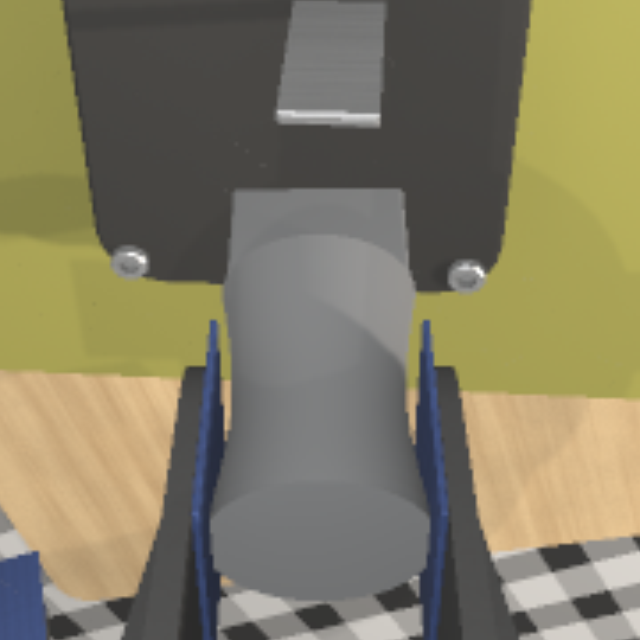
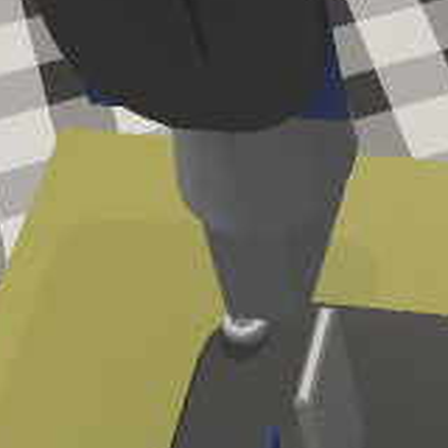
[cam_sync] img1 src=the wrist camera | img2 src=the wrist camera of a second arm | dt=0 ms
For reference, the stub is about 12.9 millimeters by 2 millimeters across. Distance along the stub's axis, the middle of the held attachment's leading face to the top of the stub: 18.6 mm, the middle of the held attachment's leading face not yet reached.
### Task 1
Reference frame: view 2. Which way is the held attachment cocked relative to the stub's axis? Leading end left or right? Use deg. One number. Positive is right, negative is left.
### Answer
-1
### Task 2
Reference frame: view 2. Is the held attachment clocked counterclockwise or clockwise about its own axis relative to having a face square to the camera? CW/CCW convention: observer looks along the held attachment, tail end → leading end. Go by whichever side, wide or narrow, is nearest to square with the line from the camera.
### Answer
clockwise
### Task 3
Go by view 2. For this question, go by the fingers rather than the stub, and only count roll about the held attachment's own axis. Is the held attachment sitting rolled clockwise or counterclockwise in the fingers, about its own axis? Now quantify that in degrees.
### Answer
0°
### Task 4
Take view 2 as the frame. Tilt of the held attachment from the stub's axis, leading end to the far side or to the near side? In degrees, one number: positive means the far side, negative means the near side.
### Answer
-4
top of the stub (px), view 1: [327, 121]
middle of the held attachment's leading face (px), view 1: [318, 215]
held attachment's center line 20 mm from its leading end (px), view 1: [318, 338]
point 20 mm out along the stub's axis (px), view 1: [317, 222]
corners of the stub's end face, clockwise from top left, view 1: [279, 116], [375, 119], [375, 125], [279, 122]
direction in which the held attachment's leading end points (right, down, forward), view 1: [0.00, -0.65, 0.76]
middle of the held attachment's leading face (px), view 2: [288, 249]
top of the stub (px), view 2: [314, 352]
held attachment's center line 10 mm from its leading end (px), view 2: [273, 181]
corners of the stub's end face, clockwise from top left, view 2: [321, 308], [330, 309], [307, 398], [298, 397]
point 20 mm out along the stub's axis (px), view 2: [285, 241]
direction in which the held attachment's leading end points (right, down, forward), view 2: [0.01, 0.62, 0.79]
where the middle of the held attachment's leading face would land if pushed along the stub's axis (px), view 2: [315, 352]
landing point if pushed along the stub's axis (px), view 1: [328, 121]
